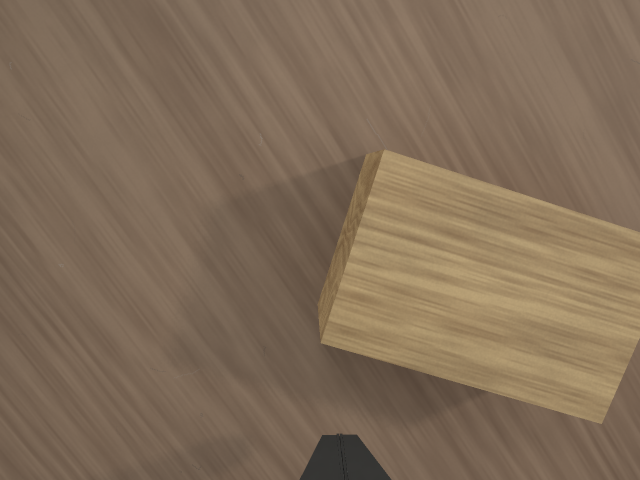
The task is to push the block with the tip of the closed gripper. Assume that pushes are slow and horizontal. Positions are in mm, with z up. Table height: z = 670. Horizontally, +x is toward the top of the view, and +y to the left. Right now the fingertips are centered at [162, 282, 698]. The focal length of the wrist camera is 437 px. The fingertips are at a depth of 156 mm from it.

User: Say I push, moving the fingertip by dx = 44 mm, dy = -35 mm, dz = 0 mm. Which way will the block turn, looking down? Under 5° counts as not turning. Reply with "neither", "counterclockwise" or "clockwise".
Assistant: neither

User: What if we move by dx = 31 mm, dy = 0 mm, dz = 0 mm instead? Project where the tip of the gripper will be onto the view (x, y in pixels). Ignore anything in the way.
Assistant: [339, 362]
